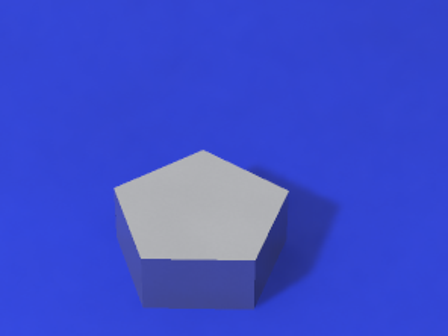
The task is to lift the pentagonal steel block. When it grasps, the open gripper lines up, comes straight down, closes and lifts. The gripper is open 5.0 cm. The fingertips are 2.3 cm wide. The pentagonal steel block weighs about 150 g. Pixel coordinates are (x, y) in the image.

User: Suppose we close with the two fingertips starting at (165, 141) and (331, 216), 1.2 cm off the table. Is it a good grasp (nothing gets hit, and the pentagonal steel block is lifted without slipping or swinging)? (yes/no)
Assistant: yes
